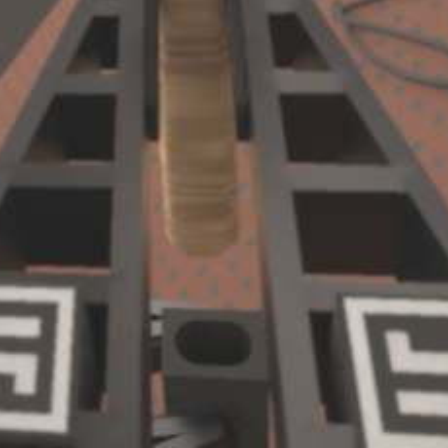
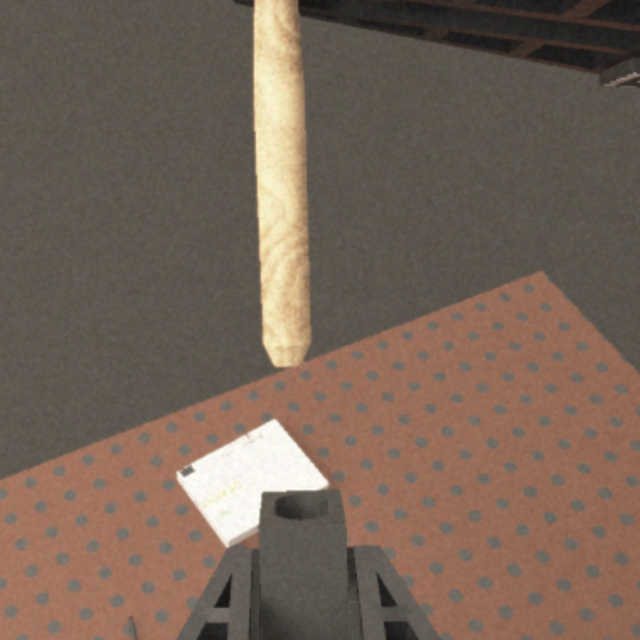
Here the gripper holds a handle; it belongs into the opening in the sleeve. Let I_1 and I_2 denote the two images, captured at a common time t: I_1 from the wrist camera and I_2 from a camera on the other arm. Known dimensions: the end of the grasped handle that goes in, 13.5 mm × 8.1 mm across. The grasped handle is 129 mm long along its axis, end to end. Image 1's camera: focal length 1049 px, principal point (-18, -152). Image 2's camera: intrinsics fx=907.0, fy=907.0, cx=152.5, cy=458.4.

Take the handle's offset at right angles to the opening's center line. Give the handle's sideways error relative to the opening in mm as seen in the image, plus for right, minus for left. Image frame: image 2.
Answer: -1.5 mm
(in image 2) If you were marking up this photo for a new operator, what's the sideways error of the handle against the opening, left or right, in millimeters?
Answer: Left, 1.5 mm
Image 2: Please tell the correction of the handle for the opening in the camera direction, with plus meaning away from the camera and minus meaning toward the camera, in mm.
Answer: +1.0 mm
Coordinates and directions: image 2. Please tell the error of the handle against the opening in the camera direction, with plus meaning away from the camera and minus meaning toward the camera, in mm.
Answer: -1.0 mm
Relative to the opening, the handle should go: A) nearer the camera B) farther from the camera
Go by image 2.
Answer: B
